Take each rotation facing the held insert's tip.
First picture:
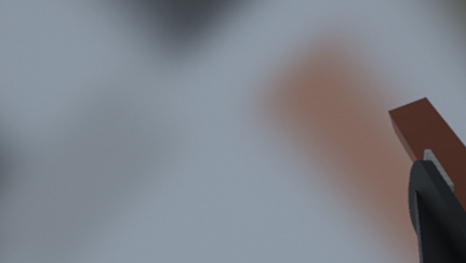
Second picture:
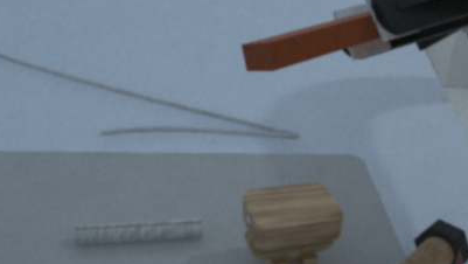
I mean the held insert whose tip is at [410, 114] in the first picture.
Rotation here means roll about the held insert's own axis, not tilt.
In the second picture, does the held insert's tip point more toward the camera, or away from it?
Toward

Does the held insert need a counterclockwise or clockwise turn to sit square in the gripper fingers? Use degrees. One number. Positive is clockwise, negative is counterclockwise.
-21.8

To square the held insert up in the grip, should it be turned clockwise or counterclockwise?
Counterclockwise
